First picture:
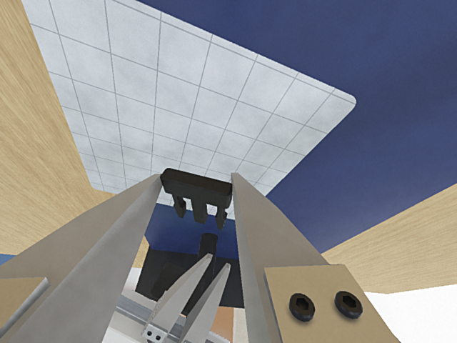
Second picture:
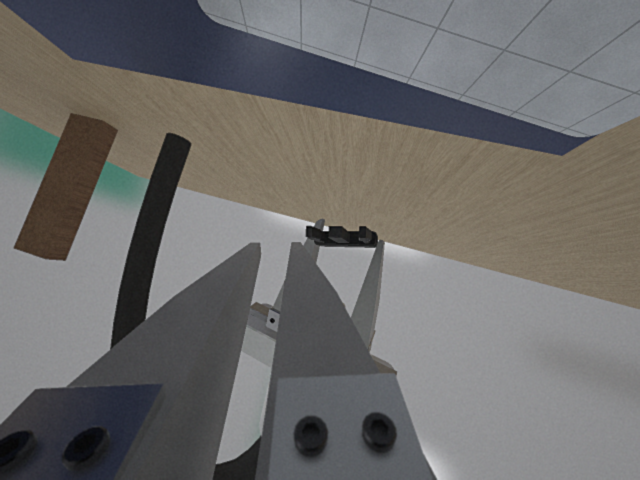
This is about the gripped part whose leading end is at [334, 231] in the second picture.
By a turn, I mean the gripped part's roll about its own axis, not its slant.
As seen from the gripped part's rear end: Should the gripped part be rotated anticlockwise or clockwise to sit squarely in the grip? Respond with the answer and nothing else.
anticlockwise
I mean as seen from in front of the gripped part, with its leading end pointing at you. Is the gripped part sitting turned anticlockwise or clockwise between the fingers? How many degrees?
anticlockwise, 19°
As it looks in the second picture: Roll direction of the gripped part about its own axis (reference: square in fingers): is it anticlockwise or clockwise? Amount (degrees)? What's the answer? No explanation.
anticlockwise, 19°
